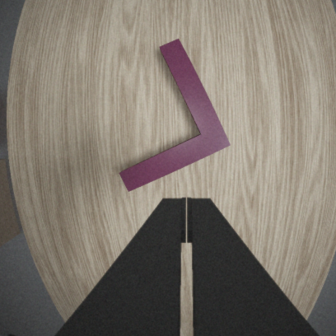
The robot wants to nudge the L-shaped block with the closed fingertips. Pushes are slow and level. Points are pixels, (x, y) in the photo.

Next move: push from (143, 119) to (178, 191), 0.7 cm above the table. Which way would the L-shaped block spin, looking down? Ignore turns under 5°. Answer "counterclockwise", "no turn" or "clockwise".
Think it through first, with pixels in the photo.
In the photo, it goes mostly down.
The center of mass is at (181, 124).
The push's line passes left of the center of mass.
Pushing down, left of the center of mass, turns it counterclockwise.
Answer: counterclockwise
